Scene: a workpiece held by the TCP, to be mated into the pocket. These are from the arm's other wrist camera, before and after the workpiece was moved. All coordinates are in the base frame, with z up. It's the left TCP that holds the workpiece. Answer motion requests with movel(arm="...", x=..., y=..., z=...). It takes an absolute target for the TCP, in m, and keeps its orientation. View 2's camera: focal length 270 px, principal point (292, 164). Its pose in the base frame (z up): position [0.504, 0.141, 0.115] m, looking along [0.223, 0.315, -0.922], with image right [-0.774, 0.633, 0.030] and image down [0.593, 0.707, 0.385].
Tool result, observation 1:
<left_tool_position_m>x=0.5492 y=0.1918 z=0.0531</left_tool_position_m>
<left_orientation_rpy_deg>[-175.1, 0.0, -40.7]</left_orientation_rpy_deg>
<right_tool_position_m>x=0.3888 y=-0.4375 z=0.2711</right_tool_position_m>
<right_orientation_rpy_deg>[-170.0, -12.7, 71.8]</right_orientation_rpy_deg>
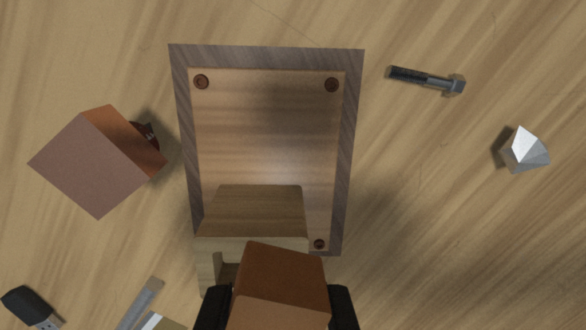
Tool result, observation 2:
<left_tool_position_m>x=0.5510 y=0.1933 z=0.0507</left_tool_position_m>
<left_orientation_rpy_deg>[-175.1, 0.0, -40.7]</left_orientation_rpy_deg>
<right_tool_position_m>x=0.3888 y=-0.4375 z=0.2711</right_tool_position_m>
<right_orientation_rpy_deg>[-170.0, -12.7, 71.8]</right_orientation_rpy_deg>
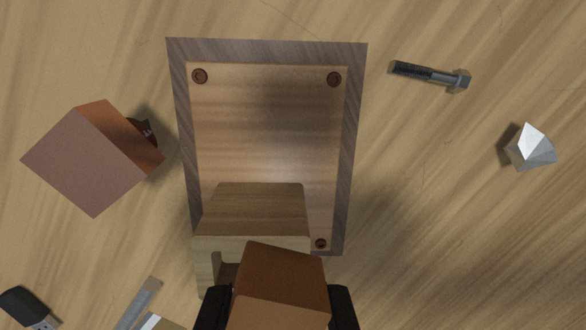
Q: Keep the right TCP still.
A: movel(arm="right", x=0.3888, y=-0.4375, z=0.2711)
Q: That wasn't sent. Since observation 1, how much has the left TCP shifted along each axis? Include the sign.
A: x=0.0018 y=0.0015 z=-0.0024
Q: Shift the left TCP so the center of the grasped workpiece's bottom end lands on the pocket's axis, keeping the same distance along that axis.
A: movel(arm="left", x=0.5595, y=0.1887, z=0.0507)
